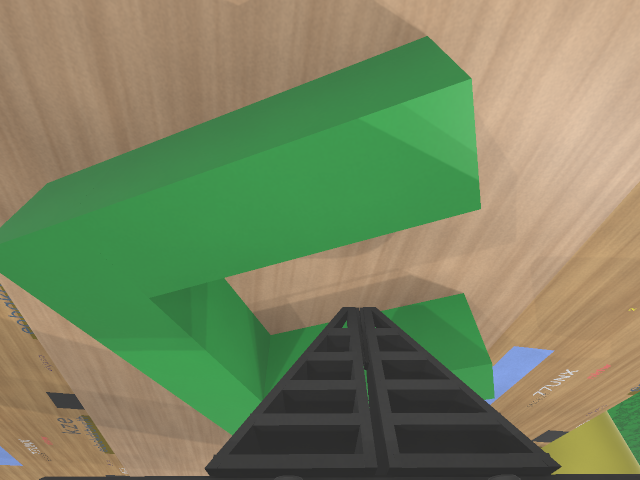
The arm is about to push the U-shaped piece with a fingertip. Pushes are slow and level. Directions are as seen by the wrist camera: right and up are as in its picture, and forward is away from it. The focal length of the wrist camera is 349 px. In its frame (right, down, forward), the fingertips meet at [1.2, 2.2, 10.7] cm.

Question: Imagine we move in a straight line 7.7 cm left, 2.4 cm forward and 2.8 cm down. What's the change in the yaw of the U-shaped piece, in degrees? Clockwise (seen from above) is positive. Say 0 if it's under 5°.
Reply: 0

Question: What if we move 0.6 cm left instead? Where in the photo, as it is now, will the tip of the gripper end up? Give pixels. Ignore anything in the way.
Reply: [337, 311]

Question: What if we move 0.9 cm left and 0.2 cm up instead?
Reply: [327, 304]

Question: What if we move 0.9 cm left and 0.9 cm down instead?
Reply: [329, 340]

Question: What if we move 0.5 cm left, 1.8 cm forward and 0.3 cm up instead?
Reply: [340, 293]

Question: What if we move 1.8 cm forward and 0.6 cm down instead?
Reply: [352, 318]
